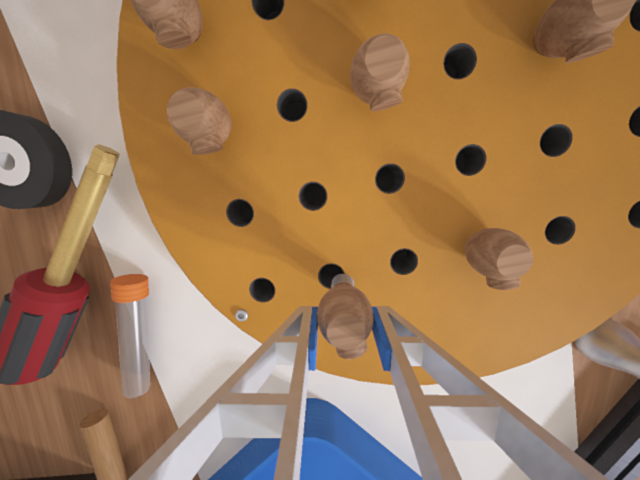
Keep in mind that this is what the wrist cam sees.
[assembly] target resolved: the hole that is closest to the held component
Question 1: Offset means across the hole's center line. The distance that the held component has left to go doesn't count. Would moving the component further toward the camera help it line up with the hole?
Yes
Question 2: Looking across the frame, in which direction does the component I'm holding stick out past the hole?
To the right.
